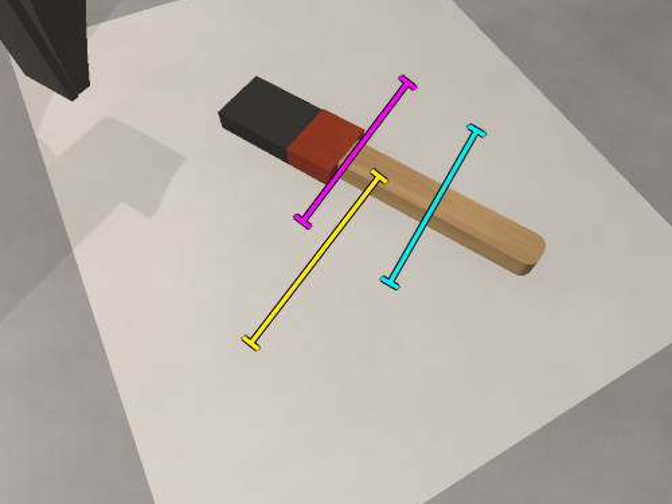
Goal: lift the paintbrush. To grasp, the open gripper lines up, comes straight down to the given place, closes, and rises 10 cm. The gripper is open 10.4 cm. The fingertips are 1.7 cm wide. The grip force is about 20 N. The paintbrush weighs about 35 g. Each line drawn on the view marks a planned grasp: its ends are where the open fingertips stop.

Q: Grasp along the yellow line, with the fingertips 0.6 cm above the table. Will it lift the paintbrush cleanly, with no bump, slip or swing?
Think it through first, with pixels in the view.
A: Open fingertips: [250, 343] and [379, 176]
Way in: a finger hits the paintbrush at [366, 162].
Answer: No.
